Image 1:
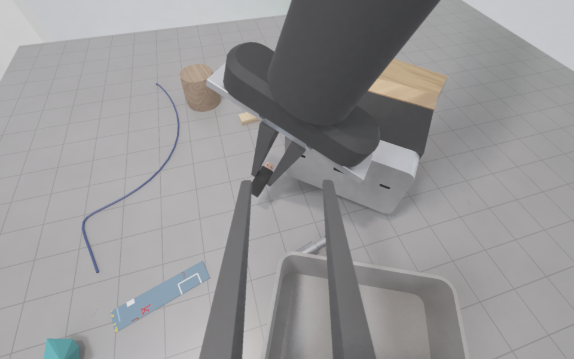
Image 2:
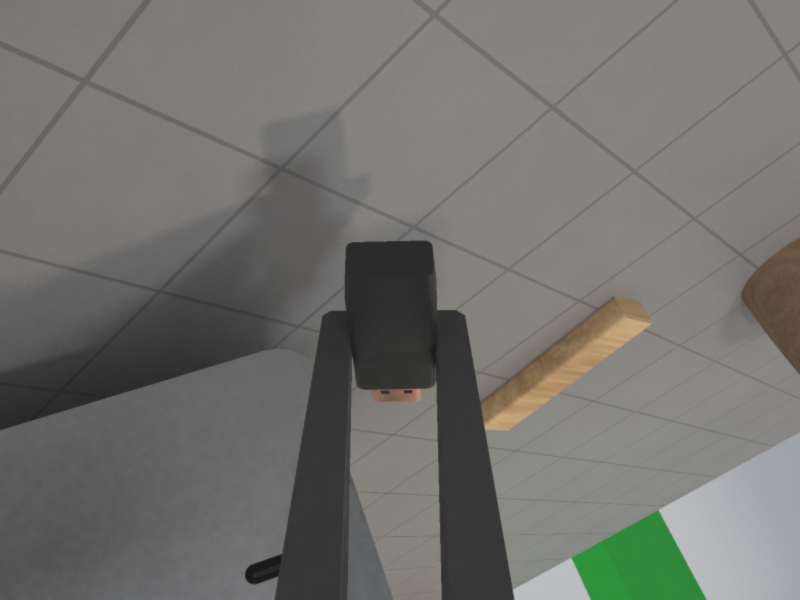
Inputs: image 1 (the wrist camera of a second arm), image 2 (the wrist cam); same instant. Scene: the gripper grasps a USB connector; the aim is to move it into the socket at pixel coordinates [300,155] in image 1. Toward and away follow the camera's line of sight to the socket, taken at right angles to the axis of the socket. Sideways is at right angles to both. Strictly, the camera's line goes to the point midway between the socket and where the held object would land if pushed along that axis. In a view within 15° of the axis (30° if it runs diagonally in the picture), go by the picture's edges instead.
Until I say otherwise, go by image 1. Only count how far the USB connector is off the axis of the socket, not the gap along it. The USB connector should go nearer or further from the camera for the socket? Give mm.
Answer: Nearer, 24.7 mm.
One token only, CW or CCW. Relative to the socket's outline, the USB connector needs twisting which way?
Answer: CCW
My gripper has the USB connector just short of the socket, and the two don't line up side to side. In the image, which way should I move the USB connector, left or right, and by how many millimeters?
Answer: Right, 19.0 mm
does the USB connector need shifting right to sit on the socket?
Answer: yes
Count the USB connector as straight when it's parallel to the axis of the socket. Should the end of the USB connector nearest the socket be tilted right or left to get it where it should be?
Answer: right
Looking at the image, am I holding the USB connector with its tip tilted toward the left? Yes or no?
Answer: Yes
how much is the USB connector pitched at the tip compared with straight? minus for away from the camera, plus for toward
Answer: +4°
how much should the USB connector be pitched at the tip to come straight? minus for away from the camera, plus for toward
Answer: -4°
